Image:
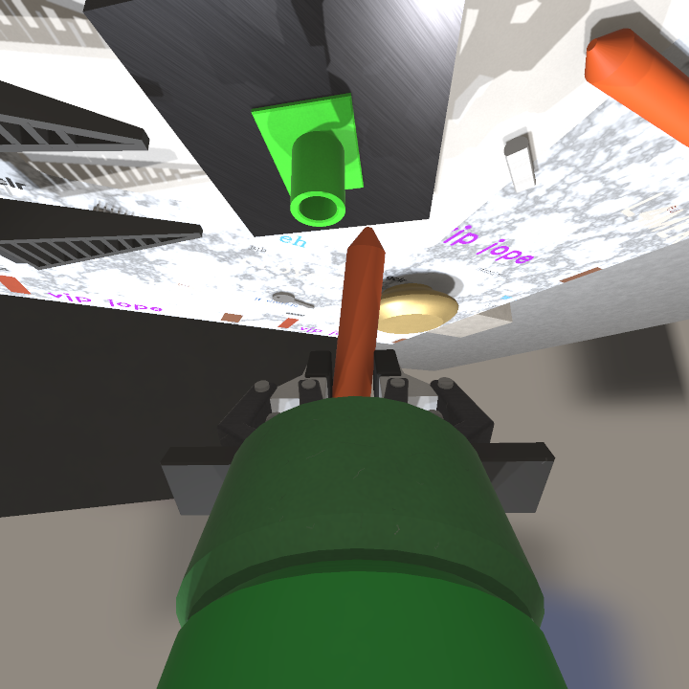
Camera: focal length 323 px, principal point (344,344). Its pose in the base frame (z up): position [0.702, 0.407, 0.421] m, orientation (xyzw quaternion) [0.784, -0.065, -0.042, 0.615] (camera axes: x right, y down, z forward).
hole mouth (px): (318,210)
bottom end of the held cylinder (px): (368,228)
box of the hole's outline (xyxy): [298, 197, 337, 221]
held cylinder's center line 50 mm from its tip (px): (355,352)
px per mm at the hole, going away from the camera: 1.6
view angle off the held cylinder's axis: 69.3 degrees
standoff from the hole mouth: 0.98 cm
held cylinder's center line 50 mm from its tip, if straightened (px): (373,349)
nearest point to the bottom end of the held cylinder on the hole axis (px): (317,231)
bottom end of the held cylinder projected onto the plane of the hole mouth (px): (367,207)
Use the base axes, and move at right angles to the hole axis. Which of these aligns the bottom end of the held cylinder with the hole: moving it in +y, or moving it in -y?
+y
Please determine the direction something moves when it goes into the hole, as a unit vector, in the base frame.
[0.00, 0.00, -1.00]
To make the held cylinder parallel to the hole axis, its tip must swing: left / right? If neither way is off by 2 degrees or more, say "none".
left
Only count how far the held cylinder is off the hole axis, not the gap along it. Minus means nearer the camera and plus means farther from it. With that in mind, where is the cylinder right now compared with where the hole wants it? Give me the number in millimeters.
-1.4 mm
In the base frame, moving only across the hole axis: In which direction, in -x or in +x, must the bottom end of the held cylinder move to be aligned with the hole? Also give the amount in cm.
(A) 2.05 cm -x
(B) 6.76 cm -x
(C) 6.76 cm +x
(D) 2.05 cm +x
A
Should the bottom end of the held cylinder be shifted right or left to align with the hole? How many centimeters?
left, 2.05 cm
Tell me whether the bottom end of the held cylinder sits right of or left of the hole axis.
right
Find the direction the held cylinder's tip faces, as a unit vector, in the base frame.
[0.15, 0.21, -0.97]
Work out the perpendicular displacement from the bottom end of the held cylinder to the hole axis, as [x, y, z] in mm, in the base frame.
[-20.5, 1.6, 0.0]
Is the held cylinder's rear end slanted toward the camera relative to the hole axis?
no
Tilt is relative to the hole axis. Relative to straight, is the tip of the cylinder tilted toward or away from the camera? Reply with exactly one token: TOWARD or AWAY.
TOWARD
